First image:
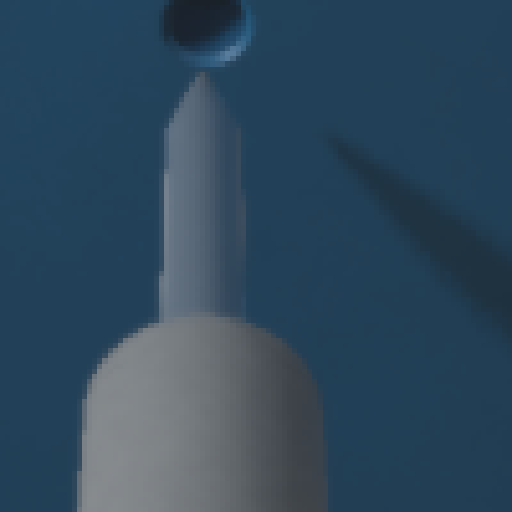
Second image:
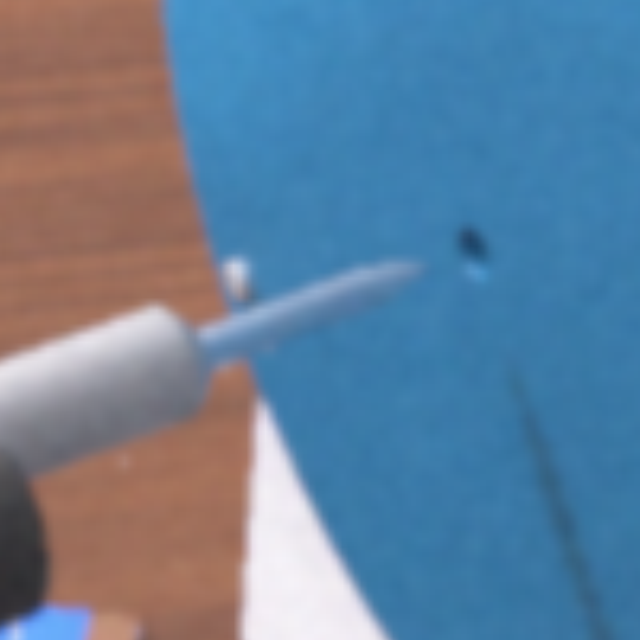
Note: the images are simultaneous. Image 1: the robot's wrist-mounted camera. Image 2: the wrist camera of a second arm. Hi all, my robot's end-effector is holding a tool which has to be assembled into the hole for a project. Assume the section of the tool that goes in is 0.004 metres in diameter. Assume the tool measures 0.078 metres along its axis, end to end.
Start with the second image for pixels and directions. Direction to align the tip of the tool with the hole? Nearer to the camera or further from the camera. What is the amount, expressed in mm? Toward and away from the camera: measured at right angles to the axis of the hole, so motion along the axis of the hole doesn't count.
0.1 mm nearer
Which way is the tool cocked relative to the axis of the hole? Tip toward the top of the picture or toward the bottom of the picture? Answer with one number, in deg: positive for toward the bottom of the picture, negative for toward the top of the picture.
0
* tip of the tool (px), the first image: [203, 75]
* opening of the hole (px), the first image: [206, 25]
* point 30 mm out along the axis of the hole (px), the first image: [205, 363]
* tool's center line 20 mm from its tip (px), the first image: [203, 301]
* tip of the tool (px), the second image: [427, 268]
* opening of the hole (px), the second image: [473, 252]
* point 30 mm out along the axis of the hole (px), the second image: [208, 351]
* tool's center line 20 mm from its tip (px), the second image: [250, 334]
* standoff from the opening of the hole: 5.3 mm
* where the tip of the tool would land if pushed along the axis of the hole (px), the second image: [472, 251]
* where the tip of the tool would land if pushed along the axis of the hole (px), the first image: [203, 25]
